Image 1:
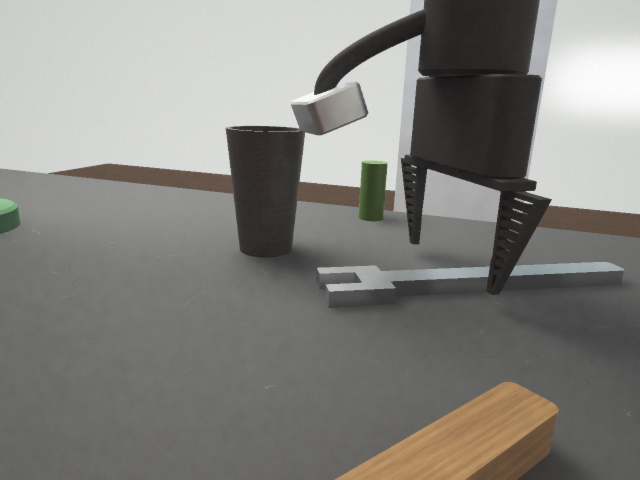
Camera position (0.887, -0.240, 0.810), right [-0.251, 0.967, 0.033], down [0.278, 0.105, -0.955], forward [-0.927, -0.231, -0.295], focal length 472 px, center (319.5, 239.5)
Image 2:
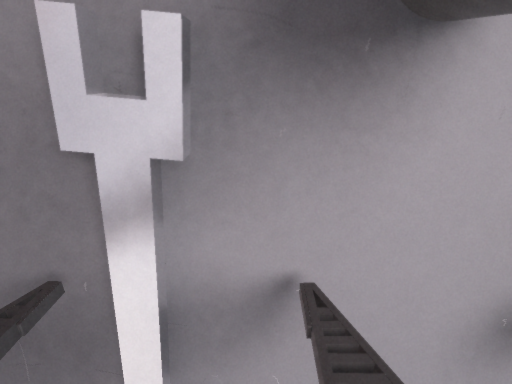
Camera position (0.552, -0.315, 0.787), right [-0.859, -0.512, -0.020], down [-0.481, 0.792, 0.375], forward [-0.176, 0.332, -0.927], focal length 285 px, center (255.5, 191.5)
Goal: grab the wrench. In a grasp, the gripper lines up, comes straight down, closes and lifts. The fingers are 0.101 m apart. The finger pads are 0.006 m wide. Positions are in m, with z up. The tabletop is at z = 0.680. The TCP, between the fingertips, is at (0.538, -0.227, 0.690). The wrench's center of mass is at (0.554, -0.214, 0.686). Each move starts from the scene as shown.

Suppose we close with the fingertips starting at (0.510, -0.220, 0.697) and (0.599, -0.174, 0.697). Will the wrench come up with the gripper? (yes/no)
no

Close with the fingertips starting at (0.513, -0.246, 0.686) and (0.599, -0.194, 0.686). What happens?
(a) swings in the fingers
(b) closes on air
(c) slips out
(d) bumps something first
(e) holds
e

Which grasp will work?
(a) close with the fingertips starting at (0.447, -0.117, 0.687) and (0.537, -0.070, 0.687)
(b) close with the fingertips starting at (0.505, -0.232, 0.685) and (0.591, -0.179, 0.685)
(b)

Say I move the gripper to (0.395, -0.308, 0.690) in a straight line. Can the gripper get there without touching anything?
No.

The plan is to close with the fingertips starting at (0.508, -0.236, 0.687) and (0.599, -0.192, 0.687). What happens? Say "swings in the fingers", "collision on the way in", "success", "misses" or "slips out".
success

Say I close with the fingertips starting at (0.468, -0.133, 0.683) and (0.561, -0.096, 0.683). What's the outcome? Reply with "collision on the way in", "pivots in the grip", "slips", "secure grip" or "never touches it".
pivots in the grip

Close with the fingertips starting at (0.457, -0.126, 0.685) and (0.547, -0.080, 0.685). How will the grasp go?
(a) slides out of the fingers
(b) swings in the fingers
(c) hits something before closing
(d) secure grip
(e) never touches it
b
